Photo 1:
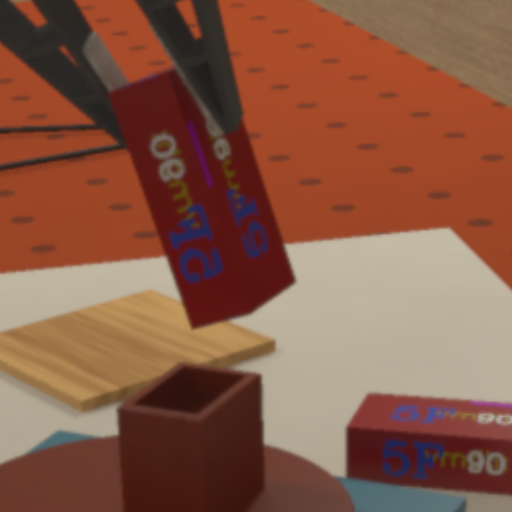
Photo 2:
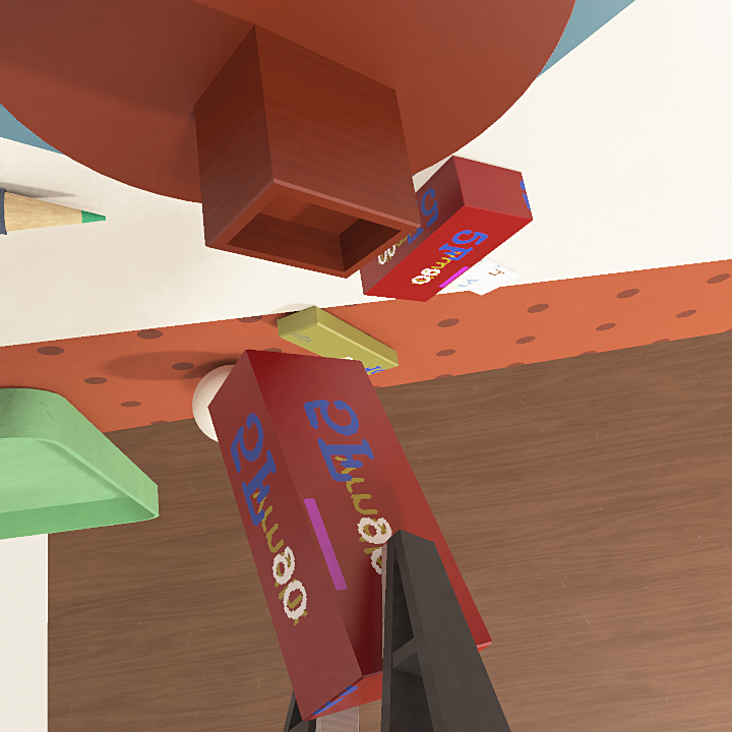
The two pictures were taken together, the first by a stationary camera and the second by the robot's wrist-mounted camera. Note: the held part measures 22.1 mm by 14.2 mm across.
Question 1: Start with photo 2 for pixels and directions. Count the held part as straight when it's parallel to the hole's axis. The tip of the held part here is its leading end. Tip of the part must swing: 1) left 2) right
2

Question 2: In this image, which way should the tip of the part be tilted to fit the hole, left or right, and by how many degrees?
Right, 13 degrees

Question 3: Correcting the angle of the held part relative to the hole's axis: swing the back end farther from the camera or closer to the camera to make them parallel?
Farther

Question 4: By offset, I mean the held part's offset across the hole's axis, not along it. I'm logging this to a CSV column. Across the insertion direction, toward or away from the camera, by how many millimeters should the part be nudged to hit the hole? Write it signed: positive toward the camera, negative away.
11
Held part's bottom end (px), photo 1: (245, 306)
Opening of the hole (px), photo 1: (190, 389)
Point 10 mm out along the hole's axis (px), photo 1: (188, 344)
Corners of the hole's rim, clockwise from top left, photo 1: (131, 404), (183, 366), (247, 375), (197, 414)
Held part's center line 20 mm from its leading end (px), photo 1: (212, 212)
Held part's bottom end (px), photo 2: (285, 381)
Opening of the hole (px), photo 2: (315, 237)
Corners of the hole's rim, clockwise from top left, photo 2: (225, 244), (278, 193), (401, 230), (344, 272)
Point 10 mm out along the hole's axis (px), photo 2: (323, 294)
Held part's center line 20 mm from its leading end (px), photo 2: (326, 486)
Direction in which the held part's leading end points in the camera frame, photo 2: [-0.36, -0.77, 0.53]
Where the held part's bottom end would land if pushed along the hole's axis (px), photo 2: (273, 274)
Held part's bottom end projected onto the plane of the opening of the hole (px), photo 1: (247, 397)
